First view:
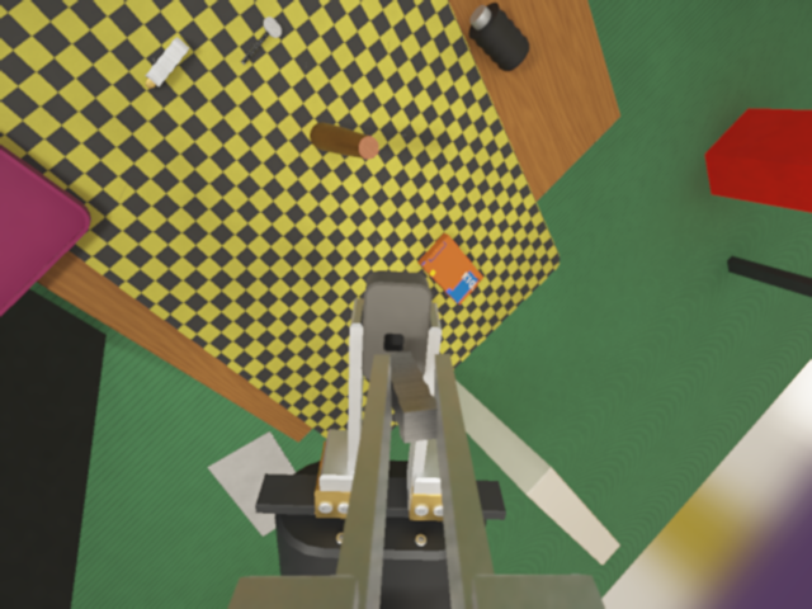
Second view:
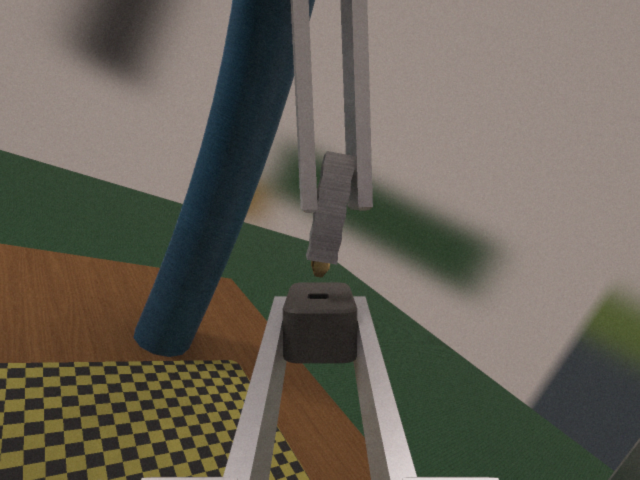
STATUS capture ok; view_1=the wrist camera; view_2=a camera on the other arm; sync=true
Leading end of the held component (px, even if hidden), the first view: (393, 359)
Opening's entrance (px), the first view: (393, 342)
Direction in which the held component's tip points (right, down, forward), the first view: [-0.21, -0.31, 0.93]
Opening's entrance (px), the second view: (318, 296)
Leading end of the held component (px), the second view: (318, 276)
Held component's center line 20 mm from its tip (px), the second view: (328, 215)
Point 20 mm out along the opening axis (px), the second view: (318, 236)
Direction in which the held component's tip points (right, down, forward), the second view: [-0.17, 0.98, 0.09]
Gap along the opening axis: 7.2 mm
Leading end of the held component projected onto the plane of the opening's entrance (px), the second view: (318, 298)
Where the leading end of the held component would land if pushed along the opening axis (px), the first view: (393, 350)
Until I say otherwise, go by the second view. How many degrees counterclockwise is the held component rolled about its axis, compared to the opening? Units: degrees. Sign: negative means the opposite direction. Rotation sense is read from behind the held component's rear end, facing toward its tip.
5
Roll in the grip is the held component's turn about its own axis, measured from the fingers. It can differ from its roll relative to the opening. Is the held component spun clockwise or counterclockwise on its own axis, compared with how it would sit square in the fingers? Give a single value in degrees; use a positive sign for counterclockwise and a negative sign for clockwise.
0
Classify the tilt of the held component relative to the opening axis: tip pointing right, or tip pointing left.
Left
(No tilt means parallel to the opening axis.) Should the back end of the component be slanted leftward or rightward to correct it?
It should be slanted leftward.
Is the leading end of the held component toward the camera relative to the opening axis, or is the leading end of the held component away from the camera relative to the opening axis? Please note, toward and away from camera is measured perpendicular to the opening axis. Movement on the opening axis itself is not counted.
Toward
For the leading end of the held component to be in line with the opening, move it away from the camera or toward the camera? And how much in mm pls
Away, 2.7 mm
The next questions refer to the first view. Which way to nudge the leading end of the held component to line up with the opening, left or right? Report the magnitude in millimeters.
Right, 0.2 mm
